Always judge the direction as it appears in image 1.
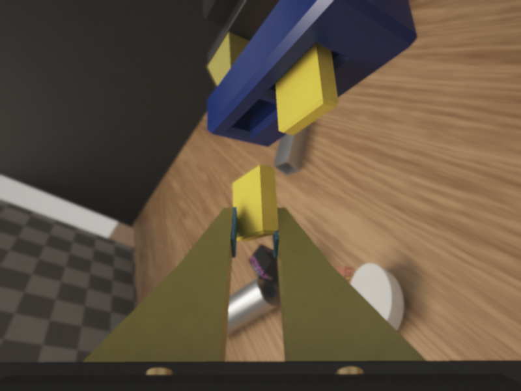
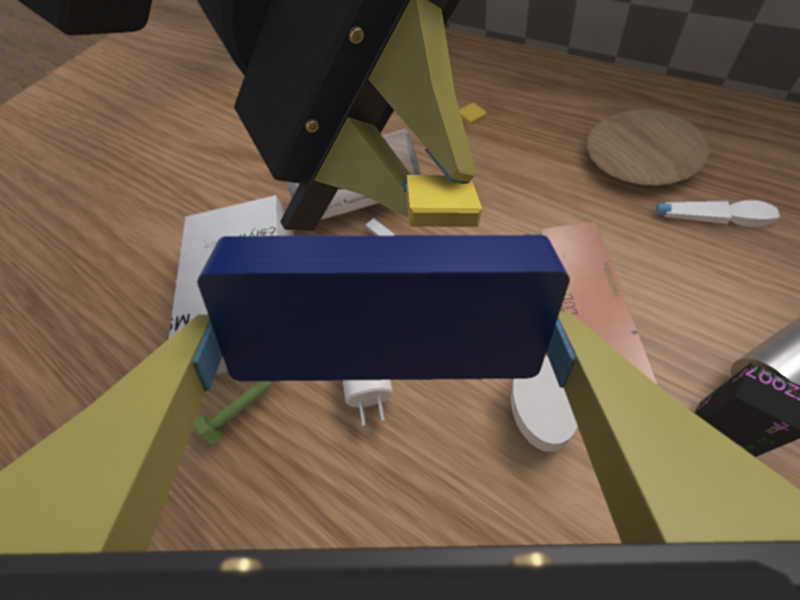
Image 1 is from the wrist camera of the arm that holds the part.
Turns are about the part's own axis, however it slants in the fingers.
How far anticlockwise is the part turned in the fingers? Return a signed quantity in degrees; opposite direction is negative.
-30
